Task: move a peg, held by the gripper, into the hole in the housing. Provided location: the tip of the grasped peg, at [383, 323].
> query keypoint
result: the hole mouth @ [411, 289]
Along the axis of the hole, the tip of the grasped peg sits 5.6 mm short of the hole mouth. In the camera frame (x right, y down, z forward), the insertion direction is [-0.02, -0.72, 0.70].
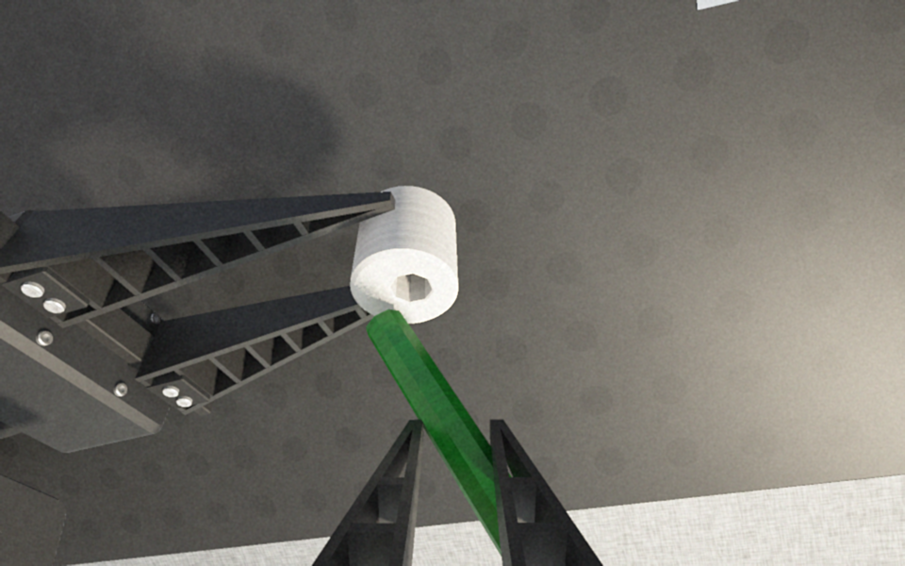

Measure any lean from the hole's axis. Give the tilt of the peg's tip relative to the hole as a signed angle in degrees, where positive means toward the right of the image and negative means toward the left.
-30°

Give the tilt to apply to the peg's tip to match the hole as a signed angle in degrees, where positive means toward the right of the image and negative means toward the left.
+30°

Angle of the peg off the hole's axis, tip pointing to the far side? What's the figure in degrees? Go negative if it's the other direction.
0

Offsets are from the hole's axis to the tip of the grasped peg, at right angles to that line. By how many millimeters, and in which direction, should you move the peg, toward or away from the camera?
10 mm toward the camera

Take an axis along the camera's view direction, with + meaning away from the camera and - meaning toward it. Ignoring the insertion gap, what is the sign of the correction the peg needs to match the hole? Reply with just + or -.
-

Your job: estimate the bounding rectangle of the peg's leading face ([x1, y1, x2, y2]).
[366, 309, 401, 336]

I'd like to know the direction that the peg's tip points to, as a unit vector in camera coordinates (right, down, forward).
[-0.52, -0.66, 0.54]

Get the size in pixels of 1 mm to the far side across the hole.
2.2

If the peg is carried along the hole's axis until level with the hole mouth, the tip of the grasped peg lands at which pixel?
[385, 309]
